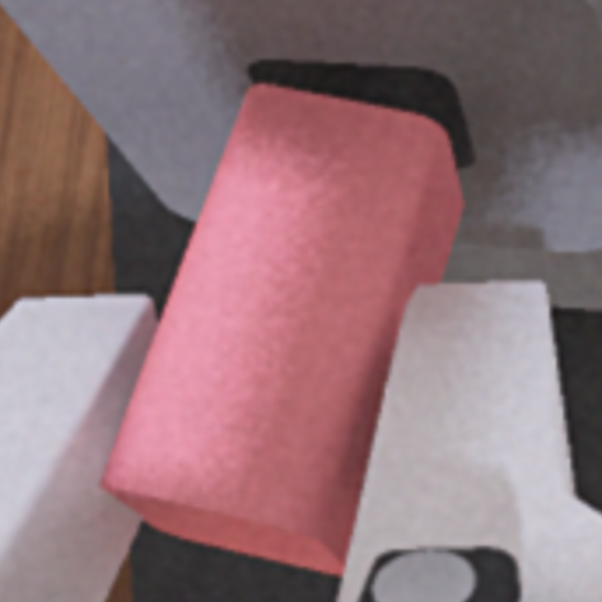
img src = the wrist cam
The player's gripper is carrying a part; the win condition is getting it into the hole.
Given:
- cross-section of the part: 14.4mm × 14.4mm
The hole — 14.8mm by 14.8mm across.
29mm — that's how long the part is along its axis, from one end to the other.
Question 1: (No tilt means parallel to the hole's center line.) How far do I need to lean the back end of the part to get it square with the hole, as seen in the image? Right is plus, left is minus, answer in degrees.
8°
